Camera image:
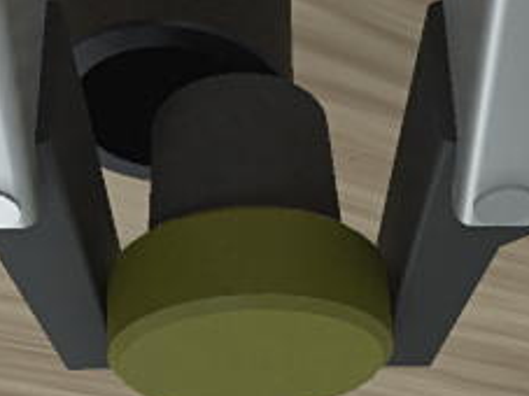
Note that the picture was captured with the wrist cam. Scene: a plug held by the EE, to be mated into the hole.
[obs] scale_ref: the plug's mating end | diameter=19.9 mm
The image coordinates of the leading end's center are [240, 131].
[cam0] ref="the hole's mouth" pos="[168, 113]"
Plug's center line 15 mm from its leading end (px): [246, 257]
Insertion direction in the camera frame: [-0.02, -0.95, 0.32]
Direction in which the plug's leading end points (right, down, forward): [-0.05, -0.95, 0.31]
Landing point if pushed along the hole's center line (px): [240, 113]
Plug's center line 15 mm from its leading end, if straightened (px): [241, 256]
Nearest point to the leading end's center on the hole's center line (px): [168, 132]

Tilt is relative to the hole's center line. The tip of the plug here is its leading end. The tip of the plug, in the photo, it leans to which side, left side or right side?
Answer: left

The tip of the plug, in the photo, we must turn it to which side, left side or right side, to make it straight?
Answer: right

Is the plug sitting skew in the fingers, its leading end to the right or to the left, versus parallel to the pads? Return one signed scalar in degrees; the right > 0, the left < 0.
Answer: -2

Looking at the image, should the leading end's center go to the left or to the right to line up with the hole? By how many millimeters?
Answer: 7.6 mm left
